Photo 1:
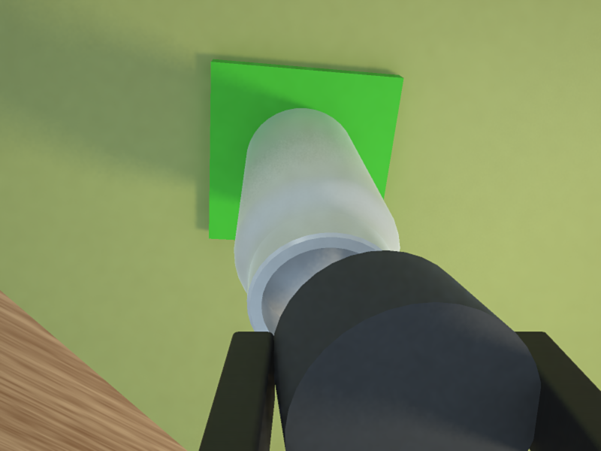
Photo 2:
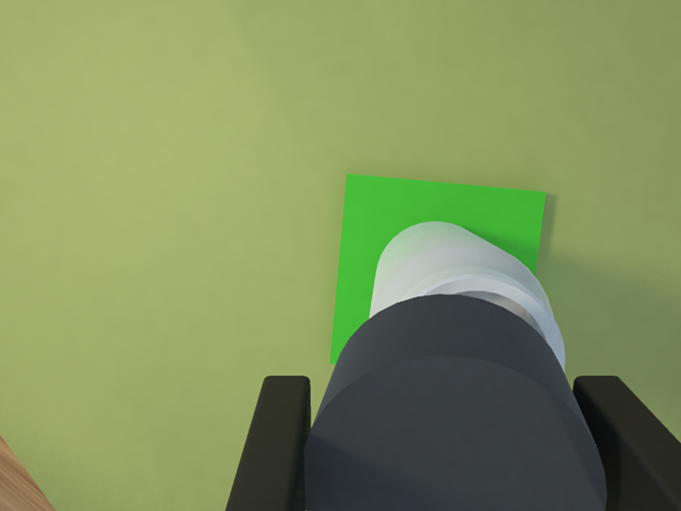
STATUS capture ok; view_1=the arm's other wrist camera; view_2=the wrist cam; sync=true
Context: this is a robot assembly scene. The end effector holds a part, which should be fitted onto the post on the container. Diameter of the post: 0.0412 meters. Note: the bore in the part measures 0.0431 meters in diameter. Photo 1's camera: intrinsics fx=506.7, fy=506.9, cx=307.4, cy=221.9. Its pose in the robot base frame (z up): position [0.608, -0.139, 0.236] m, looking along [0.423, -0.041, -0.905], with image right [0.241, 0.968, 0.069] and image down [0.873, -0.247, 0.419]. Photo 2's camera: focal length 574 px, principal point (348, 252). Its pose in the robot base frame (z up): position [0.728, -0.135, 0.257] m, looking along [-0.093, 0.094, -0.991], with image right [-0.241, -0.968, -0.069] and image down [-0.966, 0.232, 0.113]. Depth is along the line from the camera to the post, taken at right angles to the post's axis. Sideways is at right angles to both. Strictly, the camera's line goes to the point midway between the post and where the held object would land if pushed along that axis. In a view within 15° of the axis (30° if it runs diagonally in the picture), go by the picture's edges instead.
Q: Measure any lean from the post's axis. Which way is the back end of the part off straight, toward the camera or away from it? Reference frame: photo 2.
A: Away from the camera, by 6.8°.

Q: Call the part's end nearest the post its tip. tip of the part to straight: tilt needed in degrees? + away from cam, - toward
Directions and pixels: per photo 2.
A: +6.8°

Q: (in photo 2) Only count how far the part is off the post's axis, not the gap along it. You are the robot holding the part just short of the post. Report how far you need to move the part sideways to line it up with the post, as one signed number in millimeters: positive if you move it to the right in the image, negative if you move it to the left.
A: +9 mm
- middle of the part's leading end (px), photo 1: (375, 348)
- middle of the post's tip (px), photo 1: (326, 305)
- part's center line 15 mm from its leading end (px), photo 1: (396, 387)
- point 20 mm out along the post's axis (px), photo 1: (336, 356)
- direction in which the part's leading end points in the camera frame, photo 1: [-0.15, -0.27, 0.95]
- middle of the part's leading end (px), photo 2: (445, 403)
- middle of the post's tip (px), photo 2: (474, 362)
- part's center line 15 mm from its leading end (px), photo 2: (446, 449)
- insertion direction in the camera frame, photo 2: [0.07, -0.11, 0.99]
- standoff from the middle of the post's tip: 20 mm
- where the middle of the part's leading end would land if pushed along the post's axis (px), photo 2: (437, 370)
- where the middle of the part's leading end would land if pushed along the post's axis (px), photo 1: (360, 297)
